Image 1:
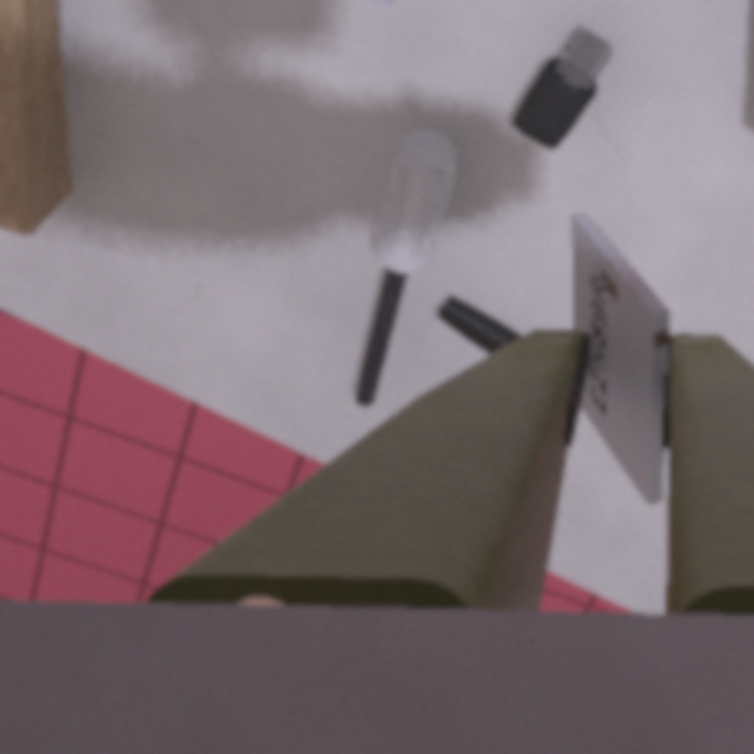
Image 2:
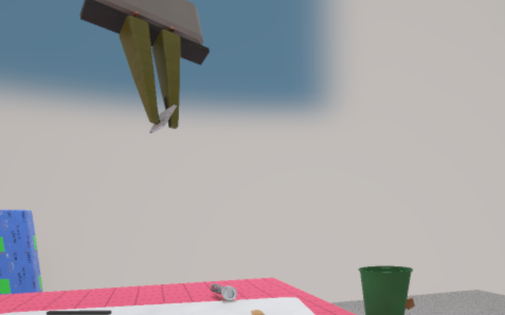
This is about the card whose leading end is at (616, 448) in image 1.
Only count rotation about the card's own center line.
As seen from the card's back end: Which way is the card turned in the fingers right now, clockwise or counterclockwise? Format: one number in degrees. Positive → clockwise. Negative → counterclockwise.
-28.5
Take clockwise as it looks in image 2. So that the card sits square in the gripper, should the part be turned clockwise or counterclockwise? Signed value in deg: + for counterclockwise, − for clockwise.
28.5
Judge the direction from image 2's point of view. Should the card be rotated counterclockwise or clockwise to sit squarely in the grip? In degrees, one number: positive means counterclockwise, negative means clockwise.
28.5
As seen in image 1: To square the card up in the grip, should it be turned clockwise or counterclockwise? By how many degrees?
Clockwise, 28.5°
